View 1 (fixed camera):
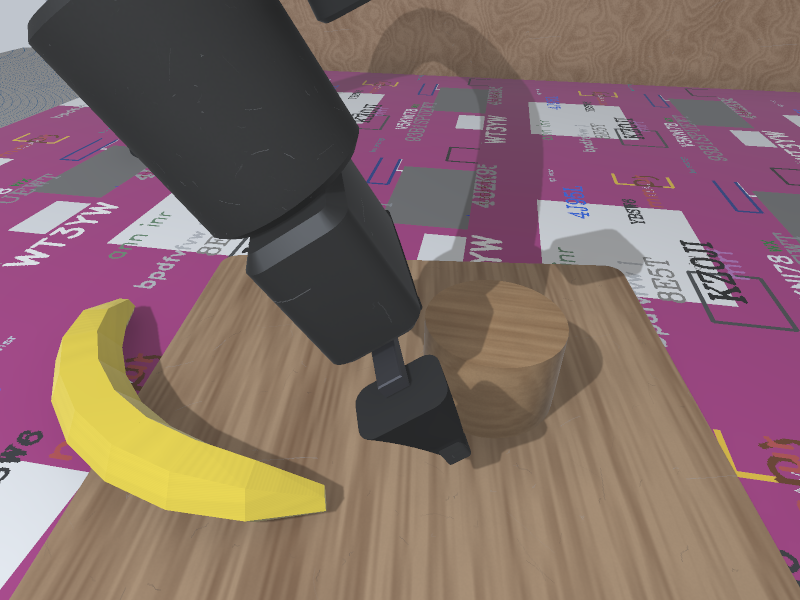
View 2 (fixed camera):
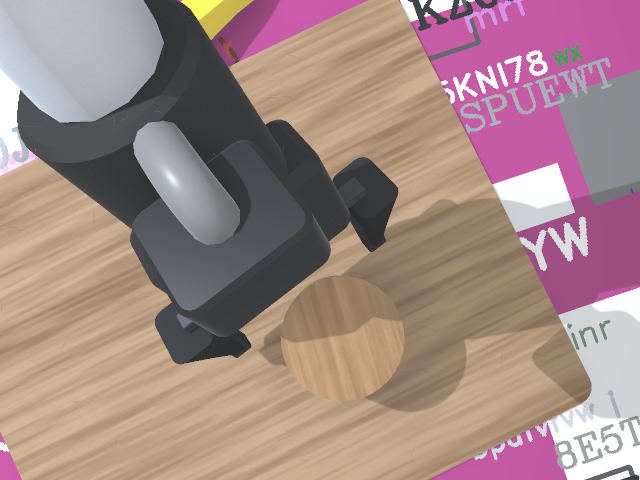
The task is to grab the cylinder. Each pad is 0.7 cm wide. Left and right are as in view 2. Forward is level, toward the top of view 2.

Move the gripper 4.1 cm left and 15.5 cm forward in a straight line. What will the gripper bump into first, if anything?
The banana
